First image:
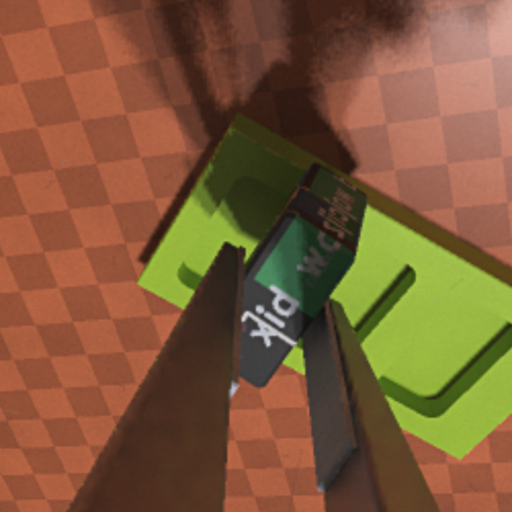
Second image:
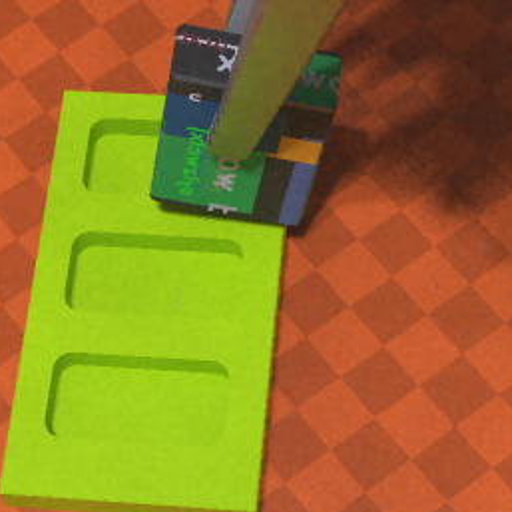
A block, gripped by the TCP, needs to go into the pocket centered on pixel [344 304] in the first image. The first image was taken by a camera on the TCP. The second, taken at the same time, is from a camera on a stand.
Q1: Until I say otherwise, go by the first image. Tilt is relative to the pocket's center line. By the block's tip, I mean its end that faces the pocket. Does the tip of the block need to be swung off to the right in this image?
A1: No.
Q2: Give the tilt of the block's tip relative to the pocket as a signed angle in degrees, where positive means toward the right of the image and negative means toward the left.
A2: +3°
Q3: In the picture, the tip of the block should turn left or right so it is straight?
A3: left
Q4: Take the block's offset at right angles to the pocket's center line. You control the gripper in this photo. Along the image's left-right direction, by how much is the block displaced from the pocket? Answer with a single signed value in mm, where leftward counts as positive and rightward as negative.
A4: +10.6 mm
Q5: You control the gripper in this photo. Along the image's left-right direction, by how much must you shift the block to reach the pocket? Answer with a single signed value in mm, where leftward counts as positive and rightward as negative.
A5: -10.6 mm
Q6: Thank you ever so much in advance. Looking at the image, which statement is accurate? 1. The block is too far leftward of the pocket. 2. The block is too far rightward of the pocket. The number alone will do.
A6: 1
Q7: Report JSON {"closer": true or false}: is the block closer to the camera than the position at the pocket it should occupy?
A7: {"closer": true}
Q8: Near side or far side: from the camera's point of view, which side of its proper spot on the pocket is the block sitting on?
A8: Near side
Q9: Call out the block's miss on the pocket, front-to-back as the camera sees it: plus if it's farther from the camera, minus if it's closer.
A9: -18.8 mm
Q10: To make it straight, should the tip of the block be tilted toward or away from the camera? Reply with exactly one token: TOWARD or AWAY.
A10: TOWARD
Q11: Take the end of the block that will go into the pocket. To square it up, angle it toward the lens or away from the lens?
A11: Toward the lens
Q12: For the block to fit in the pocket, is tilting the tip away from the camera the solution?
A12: No
